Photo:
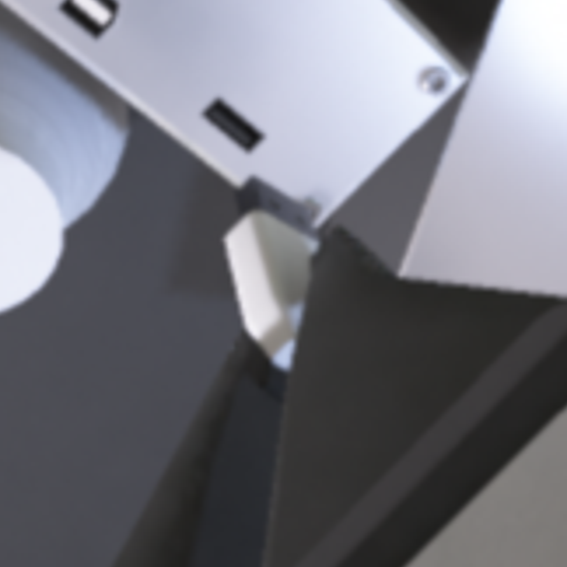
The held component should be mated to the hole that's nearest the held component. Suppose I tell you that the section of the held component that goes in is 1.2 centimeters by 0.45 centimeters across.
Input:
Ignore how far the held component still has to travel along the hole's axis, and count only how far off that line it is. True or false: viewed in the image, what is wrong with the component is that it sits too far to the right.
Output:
True
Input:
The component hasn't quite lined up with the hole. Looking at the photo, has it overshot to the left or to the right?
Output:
It has overshot to the right.
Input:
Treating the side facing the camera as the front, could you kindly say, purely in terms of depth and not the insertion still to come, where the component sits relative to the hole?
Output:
In front of it
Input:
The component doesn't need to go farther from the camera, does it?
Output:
Yes, it does.
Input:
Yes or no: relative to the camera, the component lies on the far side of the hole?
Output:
No
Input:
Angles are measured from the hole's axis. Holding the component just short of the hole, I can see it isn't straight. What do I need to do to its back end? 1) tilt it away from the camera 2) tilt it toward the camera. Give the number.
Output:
2
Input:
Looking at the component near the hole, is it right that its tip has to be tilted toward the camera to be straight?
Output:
No
